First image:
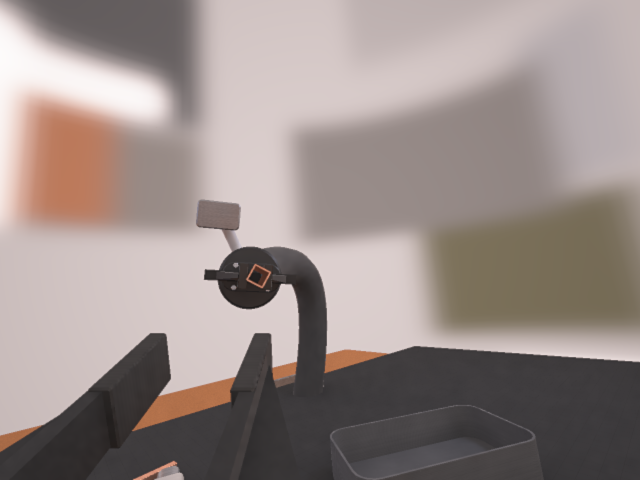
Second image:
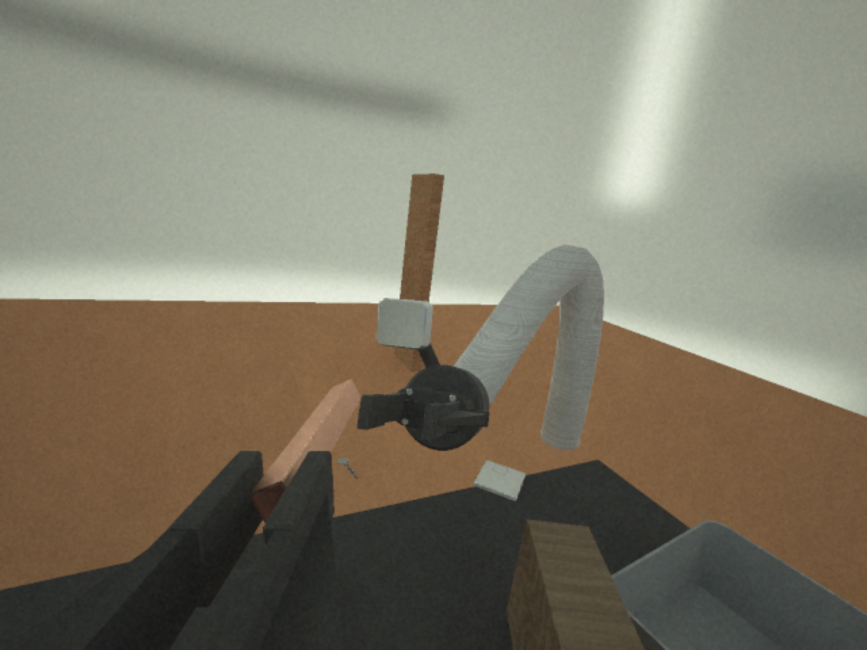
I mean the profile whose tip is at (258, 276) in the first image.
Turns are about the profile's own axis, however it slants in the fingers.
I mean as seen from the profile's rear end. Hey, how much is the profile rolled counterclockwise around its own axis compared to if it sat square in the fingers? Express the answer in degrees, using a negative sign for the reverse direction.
24

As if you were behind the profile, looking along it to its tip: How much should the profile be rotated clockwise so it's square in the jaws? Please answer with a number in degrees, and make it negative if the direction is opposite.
24

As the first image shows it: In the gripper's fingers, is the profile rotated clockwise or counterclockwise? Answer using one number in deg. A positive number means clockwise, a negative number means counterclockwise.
24
